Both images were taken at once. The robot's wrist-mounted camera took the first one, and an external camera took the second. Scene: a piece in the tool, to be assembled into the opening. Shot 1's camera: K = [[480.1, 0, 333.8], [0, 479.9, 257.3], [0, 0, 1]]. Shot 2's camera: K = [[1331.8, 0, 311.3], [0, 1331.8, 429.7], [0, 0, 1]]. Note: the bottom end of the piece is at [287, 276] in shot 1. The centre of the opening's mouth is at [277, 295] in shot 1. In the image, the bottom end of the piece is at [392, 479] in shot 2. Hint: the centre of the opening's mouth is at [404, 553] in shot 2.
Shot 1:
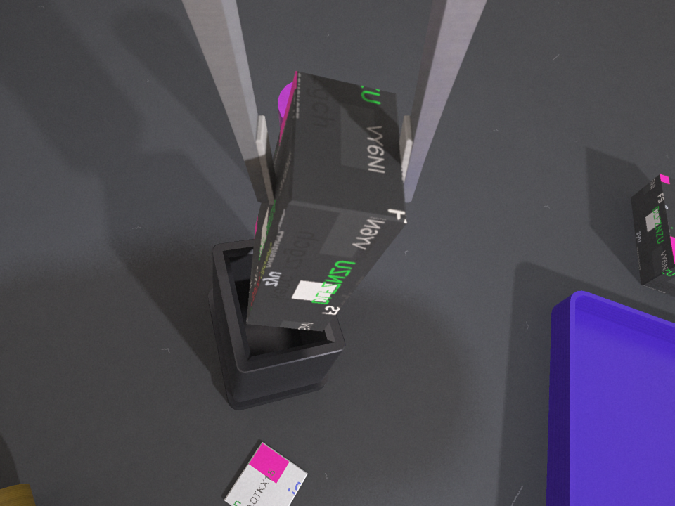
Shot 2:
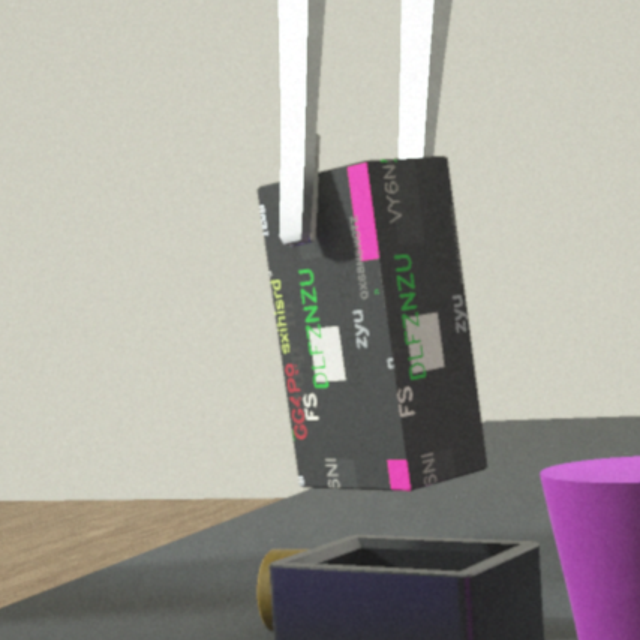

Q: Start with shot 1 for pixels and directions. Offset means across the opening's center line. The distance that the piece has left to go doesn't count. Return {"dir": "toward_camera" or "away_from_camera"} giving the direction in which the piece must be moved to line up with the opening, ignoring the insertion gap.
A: {"dir": "away_from_camera"}
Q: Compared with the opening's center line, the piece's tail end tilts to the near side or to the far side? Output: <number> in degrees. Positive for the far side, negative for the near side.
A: -1
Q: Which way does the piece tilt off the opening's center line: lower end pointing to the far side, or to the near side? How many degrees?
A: Far side, 1 degree
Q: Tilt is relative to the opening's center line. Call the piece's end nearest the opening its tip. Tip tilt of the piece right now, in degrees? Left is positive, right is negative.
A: +4°
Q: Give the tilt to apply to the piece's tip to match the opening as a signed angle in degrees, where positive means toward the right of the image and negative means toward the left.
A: +4°
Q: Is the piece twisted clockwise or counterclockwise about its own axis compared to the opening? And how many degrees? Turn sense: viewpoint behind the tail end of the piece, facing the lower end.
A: Clockwise, 17 degrees
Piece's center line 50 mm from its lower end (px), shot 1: [327, 188]
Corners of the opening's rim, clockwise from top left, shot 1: [229, 254], [300, 244], [328, 337], [251, 354]
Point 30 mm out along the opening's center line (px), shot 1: [288, 253]
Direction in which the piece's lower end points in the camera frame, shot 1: [-0.27, 0.45, 0.85]
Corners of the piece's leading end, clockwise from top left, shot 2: [303, 487], [376, 468], [484, 470], [410, 491]
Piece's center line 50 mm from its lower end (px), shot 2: [361, 251]
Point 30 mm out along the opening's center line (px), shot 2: [396, 417]
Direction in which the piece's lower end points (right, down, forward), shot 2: [0.14, 0.98, 0.10]
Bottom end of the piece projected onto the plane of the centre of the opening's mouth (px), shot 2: [396, 553]
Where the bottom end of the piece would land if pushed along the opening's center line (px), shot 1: [281, 298]
